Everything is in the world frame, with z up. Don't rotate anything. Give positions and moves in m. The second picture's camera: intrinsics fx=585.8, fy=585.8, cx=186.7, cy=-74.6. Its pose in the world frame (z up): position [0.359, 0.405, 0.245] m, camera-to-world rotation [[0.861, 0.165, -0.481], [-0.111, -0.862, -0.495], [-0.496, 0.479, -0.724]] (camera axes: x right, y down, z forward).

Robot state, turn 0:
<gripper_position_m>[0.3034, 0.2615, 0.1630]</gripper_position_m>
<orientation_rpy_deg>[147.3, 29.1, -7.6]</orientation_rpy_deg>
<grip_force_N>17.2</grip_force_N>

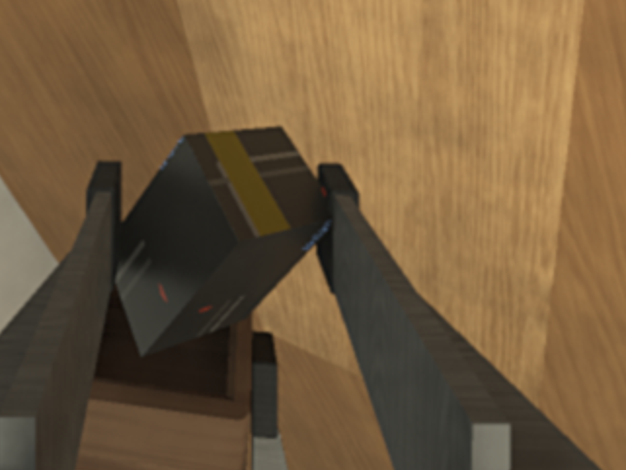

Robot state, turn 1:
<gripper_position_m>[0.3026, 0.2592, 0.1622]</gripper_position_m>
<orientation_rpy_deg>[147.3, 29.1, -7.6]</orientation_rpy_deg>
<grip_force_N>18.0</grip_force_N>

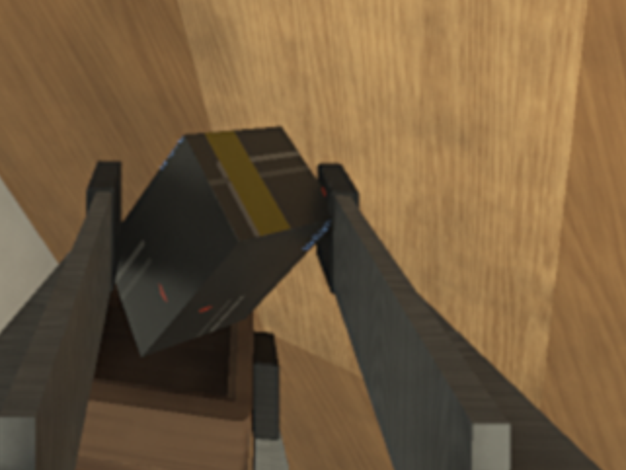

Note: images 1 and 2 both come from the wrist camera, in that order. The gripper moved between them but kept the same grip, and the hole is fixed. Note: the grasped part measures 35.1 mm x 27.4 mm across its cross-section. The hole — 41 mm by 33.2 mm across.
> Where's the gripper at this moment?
[0.3026, 0.2592, 0.1622]
